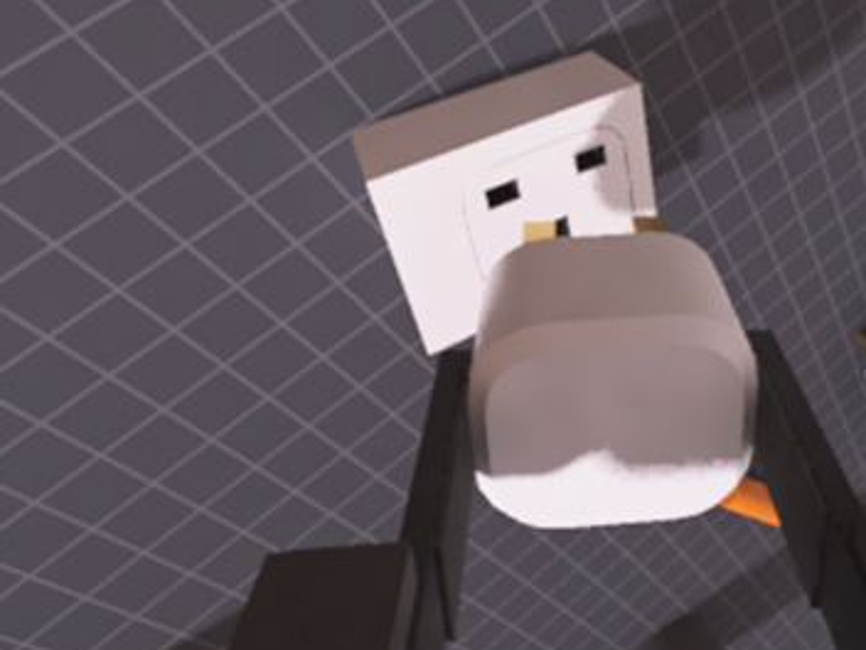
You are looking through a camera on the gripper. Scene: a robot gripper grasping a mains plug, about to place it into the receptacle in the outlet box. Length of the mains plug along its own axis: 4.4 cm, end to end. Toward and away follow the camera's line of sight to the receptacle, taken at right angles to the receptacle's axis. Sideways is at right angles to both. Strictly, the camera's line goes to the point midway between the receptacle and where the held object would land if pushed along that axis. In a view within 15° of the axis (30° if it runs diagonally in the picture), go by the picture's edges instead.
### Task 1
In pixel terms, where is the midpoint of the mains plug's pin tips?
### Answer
(594, 266)
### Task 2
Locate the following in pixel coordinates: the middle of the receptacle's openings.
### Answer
(554, 209)
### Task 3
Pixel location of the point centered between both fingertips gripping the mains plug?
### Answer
(609, 377)
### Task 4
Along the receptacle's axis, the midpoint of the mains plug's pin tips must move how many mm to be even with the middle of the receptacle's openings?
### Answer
20.4 mm
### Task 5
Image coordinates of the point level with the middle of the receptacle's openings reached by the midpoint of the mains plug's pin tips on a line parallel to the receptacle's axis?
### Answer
(555, 216)
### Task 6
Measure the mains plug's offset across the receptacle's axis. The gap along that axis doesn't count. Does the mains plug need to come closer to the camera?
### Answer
Yes.
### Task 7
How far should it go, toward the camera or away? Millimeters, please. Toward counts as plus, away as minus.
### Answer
+1.6 mm
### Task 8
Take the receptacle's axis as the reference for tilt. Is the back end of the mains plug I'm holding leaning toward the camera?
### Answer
Yes.
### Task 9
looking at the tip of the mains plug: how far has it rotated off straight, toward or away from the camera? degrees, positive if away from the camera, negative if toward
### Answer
+16.2°
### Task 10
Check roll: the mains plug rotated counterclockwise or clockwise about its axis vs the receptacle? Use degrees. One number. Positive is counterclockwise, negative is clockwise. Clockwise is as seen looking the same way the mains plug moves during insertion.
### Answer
-9.1
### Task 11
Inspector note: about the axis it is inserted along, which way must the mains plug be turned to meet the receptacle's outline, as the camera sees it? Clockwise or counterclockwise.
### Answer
counterclockwise
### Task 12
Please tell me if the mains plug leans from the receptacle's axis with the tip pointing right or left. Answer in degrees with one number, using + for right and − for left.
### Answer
16.7
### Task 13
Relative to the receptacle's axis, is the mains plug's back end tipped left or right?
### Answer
left
